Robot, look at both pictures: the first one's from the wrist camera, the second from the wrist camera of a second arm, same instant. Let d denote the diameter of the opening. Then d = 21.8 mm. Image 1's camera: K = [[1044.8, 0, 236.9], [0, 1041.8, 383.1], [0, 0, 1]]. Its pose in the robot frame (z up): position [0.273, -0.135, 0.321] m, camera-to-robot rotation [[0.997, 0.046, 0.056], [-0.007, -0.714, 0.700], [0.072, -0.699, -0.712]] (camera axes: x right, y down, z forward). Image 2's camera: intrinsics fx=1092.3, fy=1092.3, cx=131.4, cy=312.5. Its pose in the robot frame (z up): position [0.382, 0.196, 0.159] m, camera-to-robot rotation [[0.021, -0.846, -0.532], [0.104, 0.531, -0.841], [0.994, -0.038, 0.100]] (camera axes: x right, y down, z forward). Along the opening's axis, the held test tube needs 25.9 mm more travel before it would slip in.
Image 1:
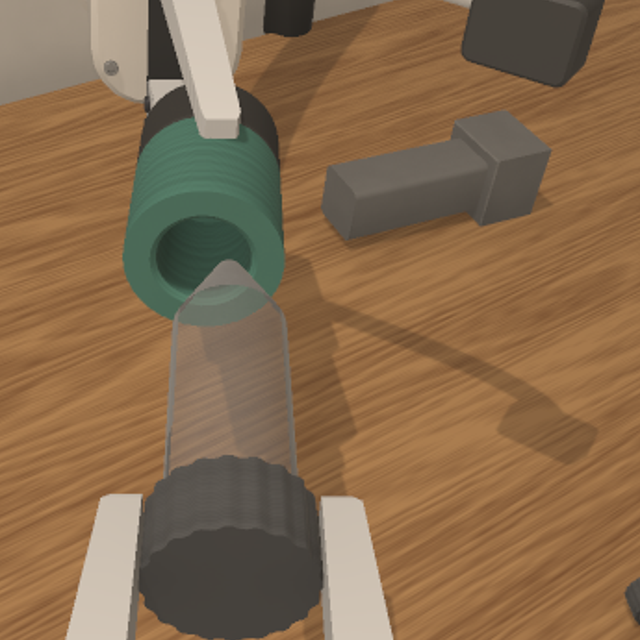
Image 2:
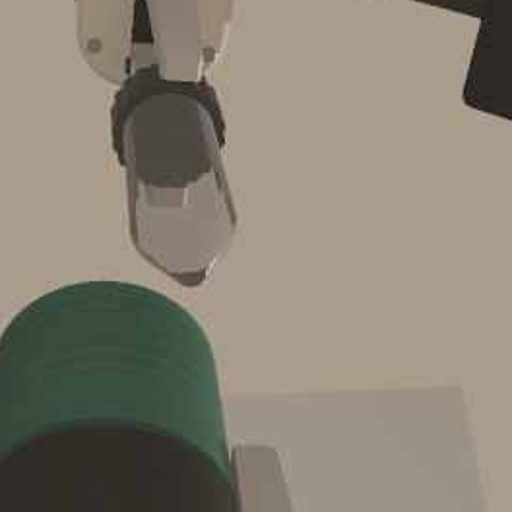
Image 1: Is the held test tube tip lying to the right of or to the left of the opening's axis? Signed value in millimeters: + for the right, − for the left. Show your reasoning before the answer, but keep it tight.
Tip at [229, 270], opening at [203, 262]
Gap along the axis ≈ 25.9 mm
Pushed straight in, it lands at [230, 203]
Its miss has a component of 24.6 px to the right
Scale that way ≈ 4.52 px/mm
Offset = 24.6 / 4.52 = 5.4 mm
Final answer: 5.4
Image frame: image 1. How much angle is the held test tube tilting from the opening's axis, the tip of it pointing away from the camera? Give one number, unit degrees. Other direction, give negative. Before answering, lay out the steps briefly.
If it were straight, the held test tube would be seen about 34° from end-on
It's seen about 35° from end-on
Its tail end leans 35 - 34 = 1° further from the camera, so its tip points nearer to the camera
Final answer: -1
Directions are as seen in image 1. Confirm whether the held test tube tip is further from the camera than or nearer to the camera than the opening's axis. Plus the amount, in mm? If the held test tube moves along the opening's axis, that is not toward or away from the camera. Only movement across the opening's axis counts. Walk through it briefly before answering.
Image 1: tip at [229, 270], opening at [203, 262]
Image 2: tip at [191, 275], opening at [103, 378]
Let g be the gap along the axis, d the offset away from image 1's camera, and s the offset to the right in image 1
s ≈ 5.5 mm
In image 1 it looks 1.4 mm out along the axis: 0.56 g + 0.83 d - 0.02 s = 1.4
In image 2 it looks 15.8 mm across the axis (right is positive): -1.0 d + 0.03 s = 15.8
Solving: g = 25.9 mm, d = -15.6 mm
Final answer: Nearer, 15.6 mm
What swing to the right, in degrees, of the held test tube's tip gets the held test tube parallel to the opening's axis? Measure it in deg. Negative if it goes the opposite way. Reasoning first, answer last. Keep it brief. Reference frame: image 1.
Tip at [229, 270]
50 mm back along its center line: [230, 450]
If it were straight, that would be at [225, 446]
The difference has a component of 4.8 px to the right
At about 6.19 px/mm, that's 4.8 / 6.19 = 0.8 mm
Its tail end leans asin(0.8 / 50) = 1° that way, so its tip points to the left
Final answer: 1
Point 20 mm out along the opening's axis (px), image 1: [200, 315]
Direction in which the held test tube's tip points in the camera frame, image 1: [-0.01, -0.66, 0.75]
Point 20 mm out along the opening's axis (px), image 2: [104, 314]
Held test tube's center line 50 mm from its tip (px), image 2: [172, 161]
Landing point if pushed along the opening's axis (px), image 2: [201, 353]
